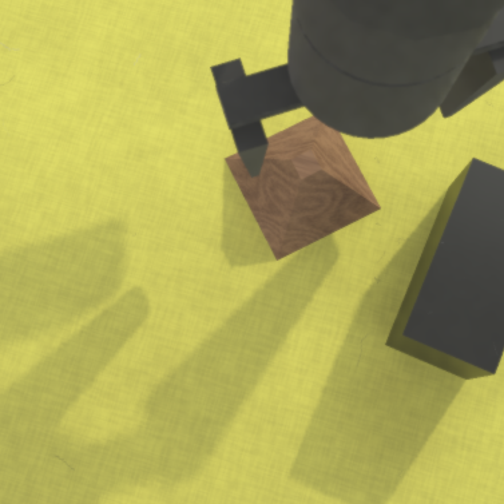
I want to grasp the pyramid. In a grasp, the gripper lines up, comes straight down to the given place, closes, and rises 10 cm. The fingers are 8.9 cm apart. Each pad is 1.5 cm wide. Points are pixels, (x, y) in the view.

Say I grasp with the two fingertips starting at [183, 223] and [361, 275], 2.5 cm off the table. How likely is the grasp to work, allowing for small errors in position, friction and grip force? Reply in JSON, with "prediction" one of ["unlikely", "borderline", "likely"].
{"prediction": "unlikely"}
